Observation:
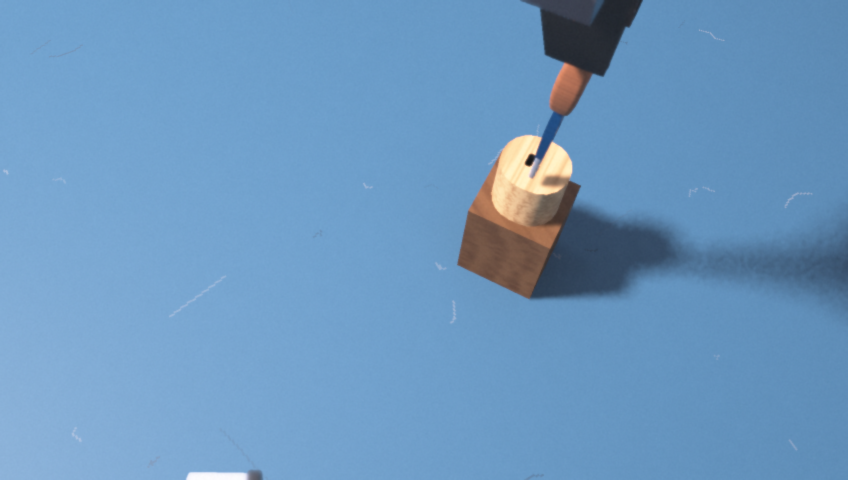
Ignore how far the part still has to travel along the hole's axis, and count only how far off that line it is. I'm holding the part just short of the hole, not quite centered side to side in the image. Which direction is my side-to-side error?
Rightward.

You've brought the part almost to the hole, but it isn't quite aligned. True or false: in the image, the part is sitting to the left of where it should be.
False

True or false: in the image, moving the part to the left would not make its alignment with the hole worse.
True

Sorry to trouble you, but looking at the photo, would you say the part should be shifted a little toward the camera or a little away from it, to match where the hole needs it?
away

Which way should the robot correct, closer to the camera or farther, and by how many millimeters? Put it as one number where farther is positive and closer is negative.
+8.3 mm

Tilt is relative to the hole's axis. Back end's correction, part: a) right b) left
b

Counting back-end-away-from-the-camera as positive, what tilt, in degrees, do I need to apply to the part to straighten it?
5 degrees

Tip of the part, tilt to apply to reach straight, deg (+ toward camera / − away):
5°

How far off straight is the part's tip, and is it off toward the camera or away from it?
5°, away from the camera
